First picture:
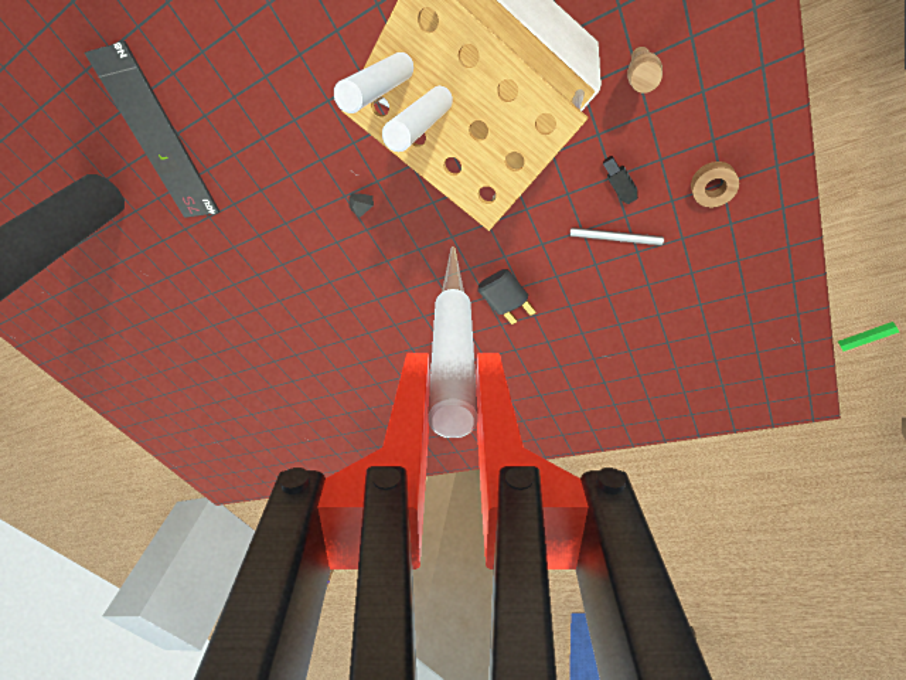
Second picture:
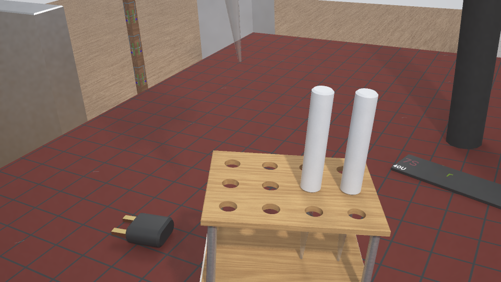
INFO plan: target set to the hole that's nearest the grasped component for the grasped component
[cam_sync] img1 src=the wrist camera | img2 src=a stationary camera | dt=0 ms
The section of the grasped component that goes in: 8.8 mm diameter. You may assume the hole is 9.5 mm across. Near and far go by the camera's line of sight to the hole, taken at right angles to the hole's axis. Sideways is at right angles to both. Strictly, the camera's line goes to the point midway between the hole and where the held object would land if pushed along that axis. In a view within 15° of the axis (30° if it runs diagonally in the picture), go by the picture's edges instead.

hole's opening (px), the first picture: [487, 195]
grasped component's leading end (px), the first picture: [452, 248]
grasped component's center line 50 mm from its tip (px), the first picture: [452, 303]
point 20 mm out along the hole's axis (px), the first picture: [477, 211]
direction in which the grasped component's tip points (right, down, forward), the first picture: [0.00, -0.51, 0.86]
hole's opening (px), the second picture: [232, 163]
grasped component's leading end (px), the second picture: [239, 61]
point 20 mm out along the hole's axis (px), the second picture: [233, 133]
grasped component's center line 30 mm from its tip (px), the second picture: [233, 10]
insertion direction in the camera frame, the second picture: [-0.06, 0.89, 0.46]
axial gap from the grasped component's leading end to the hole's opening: 64.9 mm
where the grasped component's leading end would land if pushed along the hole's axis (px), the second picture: [234, 166]
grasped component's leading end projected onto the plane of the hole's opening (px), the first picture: [488, 188]

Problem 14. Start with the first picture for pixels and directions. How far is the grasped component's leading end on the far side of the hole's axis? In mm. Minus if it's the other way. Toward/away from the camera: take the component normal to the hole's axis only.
-3.2

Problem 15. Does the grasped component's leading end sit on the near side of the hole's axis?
yes

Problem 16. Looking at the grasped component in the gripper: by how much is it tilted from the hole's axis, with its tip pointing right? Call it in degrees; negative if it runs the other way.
-11

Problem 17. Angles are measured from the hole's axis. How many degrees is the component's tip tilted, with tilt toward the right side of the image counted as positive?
-11°

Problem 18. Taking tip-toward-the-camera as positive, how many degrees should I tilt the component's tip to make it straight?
14 degrees

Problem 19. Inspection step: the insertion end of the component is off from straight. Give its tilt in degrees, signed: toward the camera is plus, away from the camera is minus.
-14°

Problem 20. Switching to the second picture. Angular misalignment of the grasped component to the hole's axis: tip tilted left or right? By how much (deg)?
right, 9 degrees

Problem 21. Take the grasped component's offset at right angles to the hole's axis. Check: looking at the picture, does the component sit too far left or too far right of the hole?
Too far right
